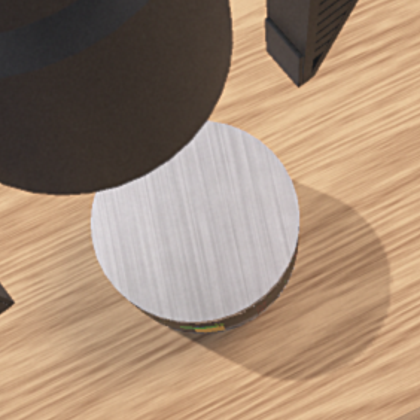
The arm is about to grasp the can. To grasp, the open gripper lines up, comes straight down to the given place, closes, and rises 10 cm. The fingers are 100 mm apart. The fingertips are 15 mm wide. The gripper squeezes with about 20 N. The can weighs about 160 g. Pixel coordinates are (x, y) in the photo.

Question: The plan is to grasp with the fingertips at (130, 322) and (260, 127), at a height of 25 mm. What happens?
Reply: It's held firmly, and lifts cleanly.
